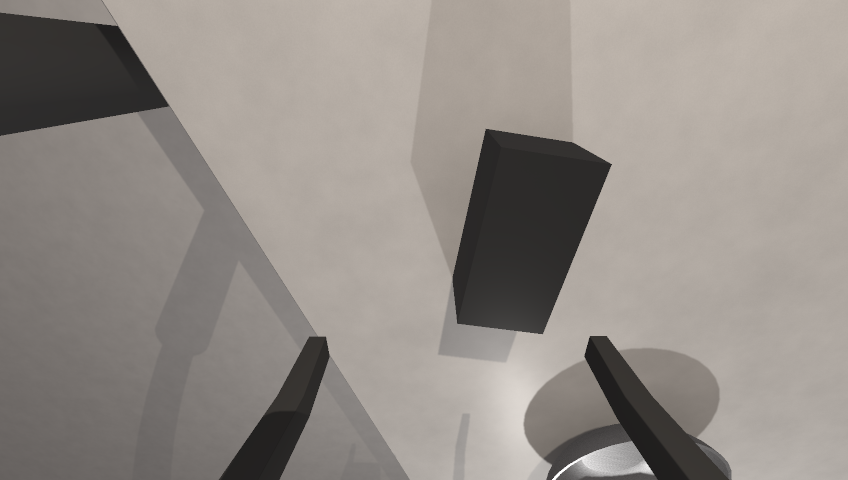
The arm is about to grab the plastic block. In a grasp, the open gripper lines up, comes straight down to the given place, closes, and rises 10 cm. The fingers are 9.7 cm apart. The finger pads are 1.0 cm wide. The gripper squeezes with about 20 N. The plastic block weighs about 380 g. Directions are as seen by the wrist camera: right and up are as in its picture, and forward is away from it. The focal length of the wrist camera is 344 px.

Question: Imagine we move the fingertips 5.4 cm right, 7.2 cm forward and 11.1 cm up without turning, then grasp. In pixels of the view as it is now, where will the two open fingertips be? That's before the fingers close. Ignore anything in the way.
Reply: (454, 120) and (620, 118)

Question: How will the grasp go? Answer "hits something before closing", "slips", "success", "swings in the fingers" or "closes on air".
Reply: closes on air

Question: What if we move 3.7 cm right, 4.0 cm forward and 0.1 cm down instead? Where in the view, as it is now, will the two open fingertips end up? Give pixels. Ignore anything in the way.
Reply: (425, 324) and (623, 323)

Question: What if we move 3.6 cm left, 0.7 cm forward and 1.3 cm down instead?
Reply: (242, 374) and (487, 374)
